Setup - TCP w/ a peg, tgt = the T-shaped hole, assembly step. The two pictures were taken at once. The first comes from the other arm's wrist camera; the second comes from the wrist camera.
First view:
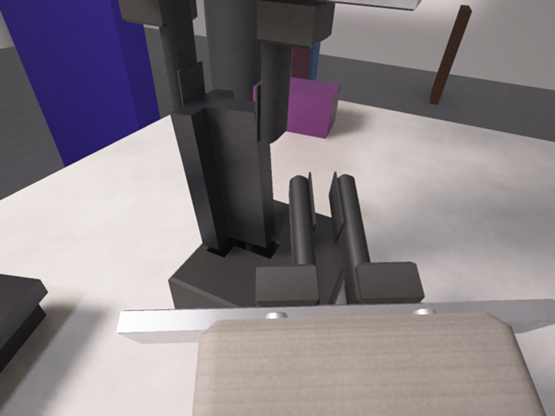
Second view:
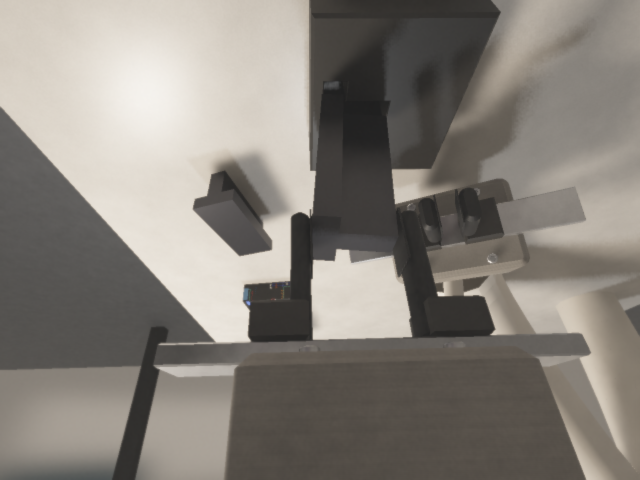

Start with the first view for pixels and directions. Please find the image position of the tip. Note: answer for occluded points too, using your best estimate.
(244, 232)
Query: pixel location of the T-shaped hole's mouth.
(248, 241)
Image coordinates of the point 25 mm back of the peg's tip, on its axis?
(238, 191)
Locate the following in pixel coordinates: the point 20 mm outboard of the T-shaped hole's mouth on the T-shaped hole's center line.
(248, 210)
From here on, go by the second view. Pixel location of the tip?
(352, 124)
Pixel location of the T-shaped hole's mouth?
(354, 113)
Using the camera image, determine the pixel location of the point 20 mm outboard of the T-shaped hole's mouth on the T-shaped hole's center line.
(359, 141)
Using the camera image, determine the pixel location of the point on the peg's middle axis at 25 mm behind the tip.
(352, 162)
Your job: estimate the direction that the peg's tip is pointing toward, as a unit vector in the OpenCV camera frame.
[0.07, -0.85, 0.52]
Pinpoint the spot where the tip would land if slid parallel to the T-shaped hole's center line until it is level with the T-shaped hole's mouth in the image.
(351, 116)
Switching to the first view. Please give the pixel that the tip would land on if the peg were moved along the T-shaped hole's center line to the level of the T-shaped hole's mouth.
(244, 241)
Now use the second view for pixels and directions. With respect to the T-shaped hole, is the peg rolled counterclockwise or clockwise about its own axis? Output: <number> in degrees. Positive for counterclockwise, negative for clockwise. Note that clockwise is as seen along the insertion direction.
0
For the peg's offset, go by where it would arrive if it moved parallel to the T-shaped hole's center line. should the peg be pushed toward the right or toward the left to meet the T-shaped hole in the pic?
toward the right
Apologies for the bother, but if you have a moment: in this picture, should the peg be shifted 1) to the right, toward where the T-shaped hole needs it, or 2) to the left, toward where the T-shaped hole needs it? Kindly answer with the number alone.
1
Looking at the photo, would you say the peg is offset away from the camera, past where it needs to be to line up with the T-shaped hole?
Yes
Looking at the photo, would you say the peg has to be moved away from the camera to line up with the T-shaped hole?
No
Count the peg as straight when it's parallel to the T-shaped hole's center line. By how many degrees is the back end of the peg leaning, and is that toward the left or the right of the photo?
6°, toward the left.
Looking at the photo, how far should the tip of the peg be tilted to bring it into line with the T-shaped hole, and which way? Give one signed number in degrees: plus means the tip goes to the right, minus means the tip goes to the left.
-6°
